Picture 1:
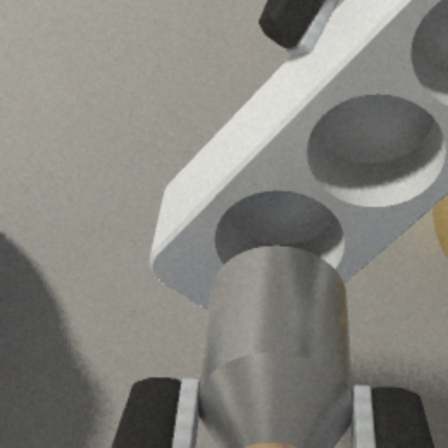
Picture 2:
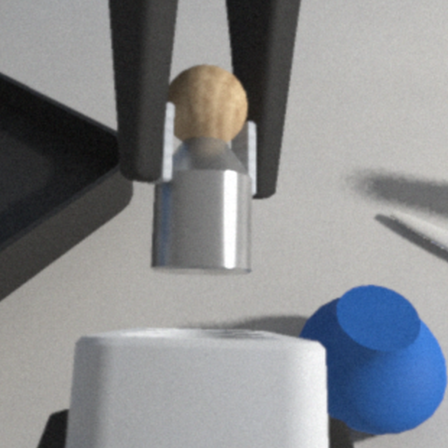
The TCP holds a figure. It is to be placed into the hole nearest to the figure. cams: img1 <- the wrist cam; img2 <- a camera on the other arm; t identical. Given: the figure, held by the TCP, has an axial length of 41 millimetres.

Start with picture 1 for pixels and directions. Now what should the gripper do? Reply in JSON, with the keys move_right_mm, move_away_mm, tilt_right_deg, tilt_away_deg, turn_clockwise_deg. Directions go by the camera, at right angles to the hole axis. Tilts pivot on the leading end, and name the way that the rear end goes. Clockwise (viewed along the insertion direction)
{"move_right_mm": -0.1, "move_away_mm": -0.1, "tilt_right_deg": 0, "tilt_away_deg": 0, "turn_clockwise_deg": 0}
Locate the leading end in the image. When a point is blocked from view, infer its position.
(278, 295)
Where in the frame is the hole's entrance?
(279, 242)
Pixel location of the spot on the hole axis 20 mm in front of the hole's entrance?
(275, 352)
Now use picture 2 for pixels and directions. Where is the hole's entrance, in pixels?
(200, 330)
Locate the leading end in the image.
(201, 272)
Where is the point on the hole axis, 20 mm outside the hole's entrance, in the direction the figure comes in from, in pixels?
(203, 219)
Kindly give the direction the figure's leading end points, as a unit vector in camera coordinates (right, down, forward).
[-0.02, 0.93, -0.37]
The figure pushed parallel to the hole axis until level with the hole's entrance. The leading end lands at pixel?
(199, 330)
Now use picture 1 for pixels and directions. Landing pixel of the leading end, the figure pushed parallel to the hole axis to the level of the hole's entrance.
(280, 242)
